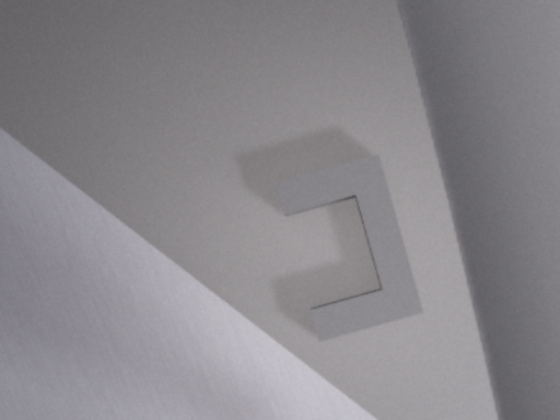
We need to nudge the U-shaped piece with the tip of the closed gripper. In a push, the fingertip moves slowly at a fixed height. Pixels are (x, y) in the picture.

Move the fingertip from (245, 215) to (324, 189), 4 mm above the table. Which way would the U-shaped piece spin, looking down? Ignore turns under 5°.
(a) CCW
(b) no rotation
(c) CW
c
